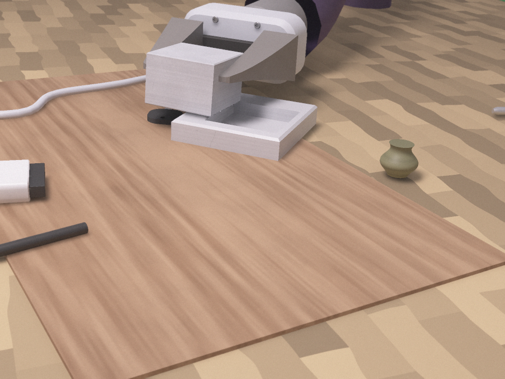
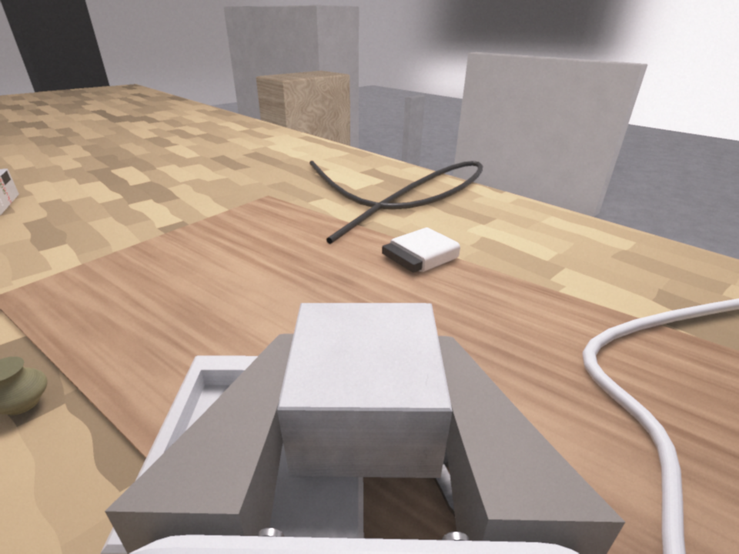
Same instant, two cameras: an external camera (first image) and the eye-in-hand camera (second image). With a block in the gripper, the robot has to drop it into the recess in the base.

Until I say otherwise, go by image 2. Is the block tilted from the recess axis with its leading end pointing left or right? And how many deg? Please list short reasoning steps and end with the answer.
Leading end at (365, 415)
30 mm back along its center line: (365, 357)
If it were straight, that would be at (366, 355)
The difference has a component of 2.2 px left
At about 2.97 px/mm, that's 2.2 / 2.97 = 0.7 mm
Its upper end leans asin(0.7 / 30) = 1° that way, so its leading end points right
So: 1° right
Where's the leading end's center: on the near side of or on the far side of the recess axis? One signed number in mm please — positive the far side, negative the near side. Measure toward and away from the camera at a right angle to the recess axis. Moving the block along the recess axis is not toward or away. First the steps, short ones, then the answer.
Image 2: leading end at (365, 415), recess at (245, 416)
Image 1: leading end at (193, 102), recess at (253, 115)
Let g be the gap along the axis, d the offset away from image 2's camera, and s the offset to the right in image 2
s ≈ 44.0 mm
In image 2 it looks -11.7 mm out along the axis: 0.67 g + 0.73 d - 0.14 s = -11.7
In image 1 it looks 6.6 mm out along the axis: 0.95 g - 0.31 d + 0.05 s = 6.6
Solving: g = 1.7 mm, d = -9.1 mm
So: -9.1
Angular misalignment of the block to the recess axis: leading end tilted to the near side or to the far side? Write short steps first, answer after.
If it were straight, the block would be seen about 40° from end-on
It's seen about 38° from end-on
Its upper end leans 40 - 38 = 2° to the near side, so its leading end points to the far side
So: Far side
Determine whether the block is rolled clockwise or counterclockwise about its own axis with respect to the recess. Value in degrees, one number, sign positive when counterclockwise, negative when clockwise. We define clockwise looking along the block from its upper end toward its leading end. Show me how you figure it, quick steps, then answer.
Across its leading end, its midline runs from (301, 415) to (429, 416)
Matched to the recess, that would run from (301, 416) to (429, 415)
So it's rolled about 1° clockwise
So: -1
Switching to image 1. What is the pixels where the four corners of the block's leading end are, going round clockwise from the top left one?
(146, 103), (179, 89), (239, 101), (210, 116)
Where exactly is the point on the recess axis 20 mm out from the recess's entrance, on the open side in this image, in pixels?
(255, 86)
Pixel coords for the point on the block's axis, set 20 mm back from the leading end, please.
(195, 74)
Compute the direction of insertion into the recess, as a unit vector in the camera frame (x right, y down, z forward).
[-0.06, 0.91, 0.41]
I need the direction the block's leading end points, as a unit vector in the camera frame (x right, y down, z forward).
[-0.09, 0.92, 0.37]
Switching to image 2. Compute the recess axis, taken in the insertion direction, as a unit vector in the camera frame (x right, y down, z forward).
[-0.01, 0.84, 0.54]
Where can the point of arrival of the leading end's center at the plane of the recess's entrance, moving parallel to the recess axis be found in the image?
(365, 418)
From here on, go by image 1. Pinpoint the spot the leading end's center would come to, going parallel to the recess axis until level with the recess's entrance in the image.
(193, 104)
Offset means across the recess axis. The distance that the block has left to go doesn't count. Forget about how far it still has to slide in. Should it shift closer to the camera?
Yes
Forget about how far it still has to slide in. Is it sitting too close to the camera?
No
